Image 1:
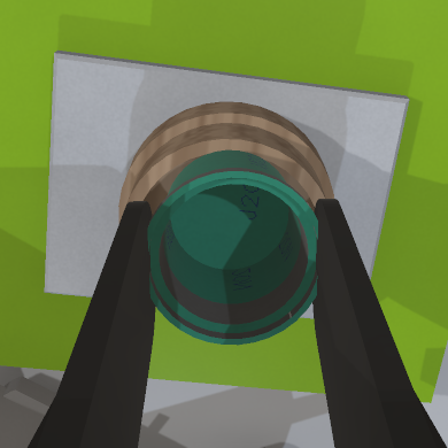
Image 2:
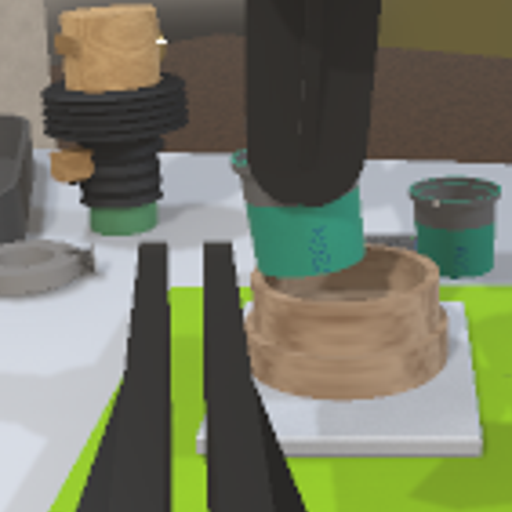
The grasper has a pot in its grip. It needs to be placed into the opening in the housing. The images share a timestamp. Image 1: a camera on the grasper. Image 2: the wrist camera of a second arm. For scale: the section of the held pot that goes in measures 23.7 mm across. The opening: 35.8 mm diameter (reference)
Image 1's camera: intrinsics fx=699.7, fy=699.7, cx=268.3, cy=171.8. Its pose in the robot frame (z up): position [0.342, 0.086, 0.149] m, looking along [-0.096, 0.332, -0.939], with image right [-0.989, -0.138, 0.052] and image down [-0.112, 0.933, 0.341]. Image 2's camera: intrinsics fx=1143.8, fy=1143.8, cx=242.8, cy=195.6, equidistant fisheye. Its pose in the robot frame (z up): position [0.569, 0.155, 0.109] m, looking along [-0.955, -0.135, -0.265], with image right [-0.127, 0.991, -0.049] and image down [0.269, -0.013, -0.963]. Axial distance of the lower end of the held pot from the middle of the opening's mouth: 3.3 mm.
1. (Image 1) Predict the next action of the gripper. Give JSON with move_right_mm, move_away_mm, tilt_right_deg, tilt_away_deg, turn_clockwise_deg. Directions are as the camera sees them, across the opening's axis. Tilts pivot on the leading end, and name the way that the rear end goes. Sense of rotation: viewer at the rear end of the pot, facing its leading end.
{"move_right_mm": -0.3, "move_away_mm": 7.2, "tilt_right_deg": -2, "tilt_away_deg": 6, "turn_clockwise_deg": 0}
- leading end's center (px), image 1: (229, 212)
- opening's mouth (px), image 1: (227, 240)
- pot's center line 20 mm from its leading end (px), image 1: (233, 250)
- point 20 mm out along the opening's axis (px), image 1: (227, 292)
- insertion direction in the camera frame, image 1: [-0.05, -0.34, 0.94]
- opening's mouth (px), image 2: (345, 272)
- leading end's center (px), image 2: (311, 259)
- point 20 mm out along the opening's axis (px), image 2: (342, 183)
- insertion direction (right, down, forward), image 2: [0.05, 0.96, 0.26]
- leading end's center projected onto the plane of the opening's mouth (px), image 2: (311, 273)
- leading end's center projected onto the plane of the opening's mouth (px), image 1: (229, 205)
